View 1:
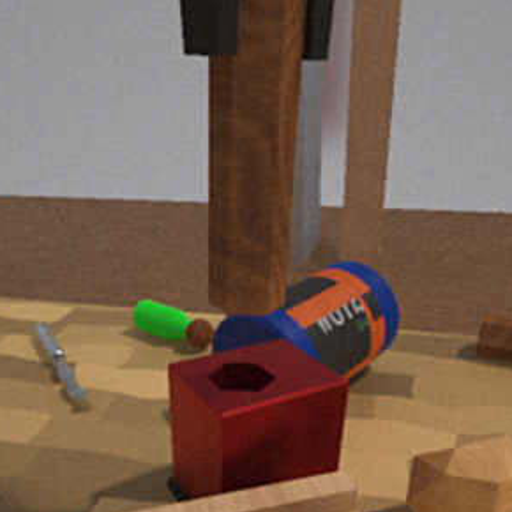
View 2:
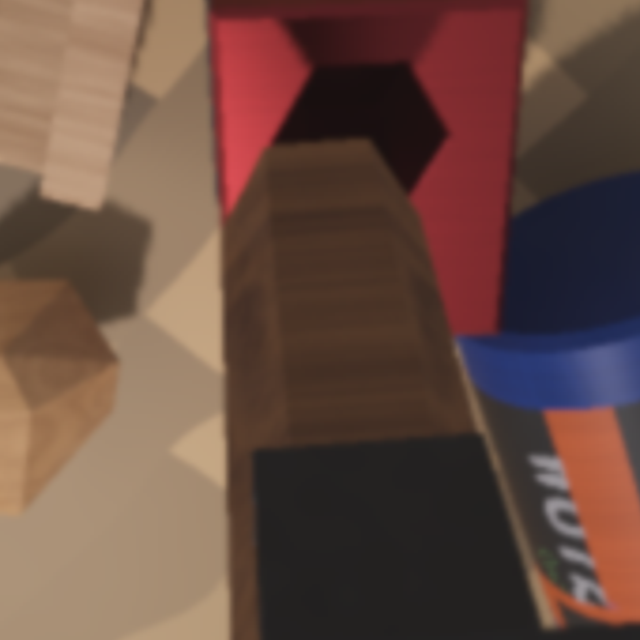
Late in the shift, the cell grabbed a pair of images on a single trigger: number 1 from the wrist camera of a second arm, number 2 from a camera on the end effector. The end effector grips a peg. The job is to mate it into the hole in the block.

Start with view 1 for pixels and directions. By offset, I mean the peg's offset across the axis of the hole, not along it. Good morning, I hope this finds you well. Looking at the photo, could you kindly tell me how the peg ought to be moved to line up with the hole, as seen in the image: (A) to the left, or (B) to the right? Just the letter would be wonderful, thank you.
A

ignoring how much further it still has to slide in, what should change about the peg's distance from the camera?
make it farther

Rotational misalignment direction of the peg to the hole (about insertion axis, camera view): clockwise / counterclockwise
counterclockwise
